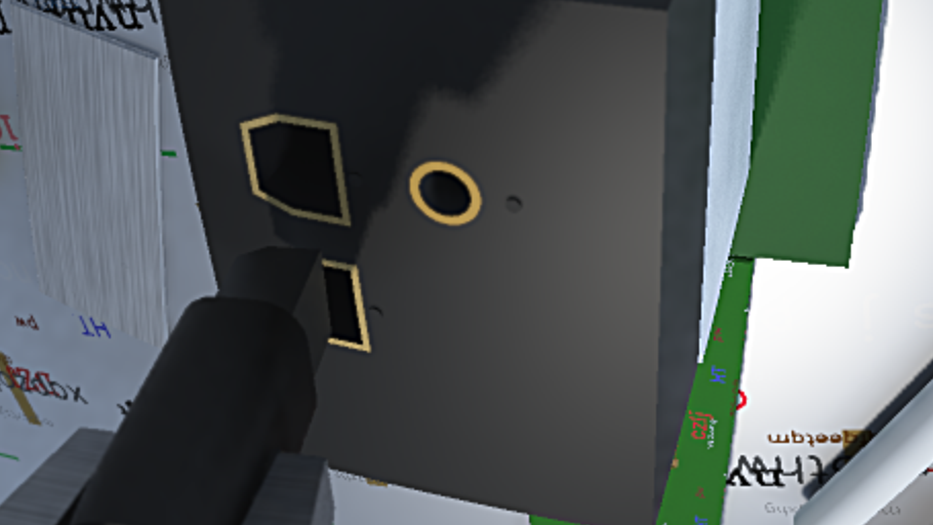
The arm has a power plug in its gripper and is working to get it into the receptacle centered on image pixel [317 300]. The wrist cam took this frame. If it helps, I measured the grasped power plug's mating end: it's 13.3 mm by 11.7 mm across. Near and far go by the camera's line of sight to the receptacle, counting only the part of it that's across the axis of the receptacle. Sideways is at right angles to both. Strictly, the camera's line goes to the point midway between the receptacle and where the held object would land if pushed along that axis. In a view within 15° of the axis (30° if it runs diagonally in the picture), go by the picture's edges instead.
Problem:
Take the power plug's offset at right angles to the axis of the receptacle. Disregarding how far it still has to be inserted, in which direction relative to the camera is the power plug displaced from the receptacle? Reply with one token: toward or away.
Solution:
toward
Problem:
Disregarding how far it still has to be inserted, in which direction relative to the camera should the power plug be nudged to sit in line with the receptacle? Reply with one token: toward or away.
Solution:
away
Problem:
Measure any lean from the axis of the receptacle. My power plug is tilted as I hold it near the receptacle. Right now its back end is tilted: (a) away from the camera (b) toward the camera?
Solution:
b
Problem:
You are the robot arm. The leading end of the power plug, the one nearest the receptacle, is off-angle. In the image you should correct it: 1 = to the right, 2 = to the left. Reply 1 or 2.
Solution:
1
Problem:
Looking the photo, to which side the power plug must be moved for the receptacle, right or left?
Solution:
Right
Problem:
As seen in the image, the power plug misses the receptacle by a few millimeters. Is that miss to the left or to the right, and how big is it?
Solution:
To the left, 4.7 mm
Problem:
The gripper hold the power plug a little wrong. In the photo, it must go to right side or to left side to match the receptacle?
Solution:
Right side
